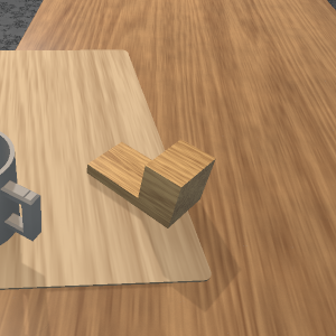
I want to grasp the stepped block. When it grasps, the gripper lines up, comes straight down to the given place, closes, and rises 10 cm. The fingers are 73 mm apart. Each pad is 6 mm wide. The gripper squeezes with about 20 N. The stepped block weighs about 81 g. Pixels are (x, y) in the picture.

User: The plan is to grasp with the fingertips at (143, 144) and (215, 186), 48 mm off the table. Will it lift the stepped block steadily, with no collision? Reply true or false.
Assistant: true
